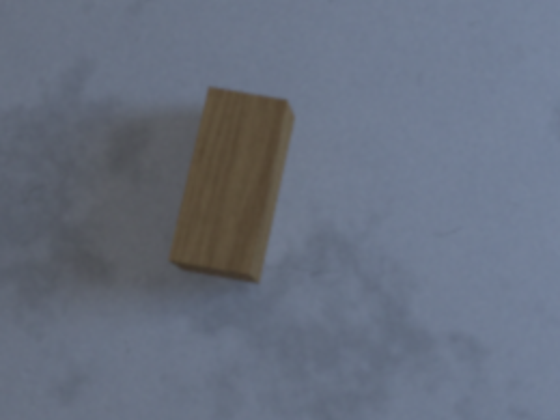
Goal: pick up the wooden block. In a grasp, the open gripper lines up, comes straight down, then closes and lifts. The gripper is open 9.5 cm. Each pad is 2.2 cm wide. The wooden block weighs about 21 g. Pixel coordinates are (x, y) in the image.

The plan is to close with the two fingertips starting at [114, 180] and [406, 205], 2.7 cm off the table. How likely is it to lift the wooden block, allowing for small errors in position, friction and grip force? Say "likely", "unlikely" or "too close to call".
unlikely
